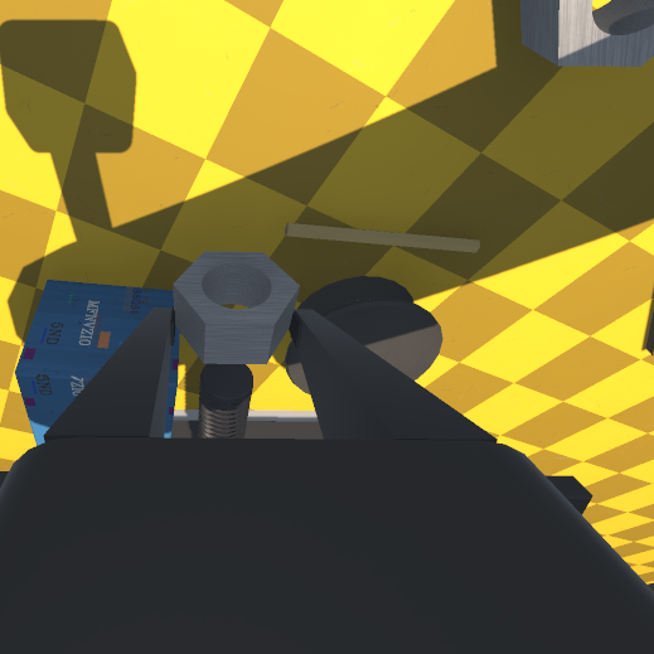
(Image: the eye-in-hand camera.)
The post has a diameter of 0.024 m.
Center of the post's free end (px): (227, 376)
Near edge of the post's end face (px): (225, 397)
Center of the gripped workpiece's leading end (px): (232, 325)
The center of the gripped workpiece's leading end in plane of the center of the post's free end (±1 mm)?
No
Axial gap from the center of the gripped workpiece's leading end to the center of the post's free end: 31.6 mm
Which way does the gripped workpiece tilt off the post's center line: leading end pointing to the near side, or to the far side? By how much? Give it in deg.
0 degrees
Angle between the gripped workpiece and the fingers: 70 degrees
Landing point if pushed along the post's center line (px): (227, 376)
